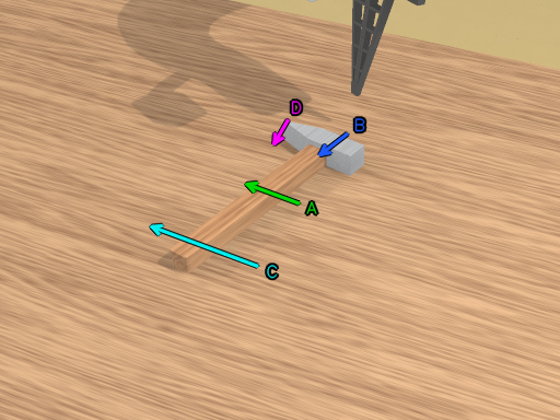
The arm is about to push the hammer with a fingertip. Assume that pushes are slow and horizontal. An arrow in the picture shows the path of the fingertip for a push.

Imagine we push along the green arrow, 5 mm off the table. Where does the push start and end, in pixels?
From (298, 203) to (247, 184)

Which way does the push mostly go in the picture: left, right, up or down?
left

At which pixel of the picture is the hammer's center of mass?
(318, 155)

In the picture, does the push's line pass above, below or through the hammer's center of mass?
Below it

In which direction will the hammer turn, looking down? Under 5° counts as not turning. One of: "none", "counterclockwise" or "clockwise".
clockwise
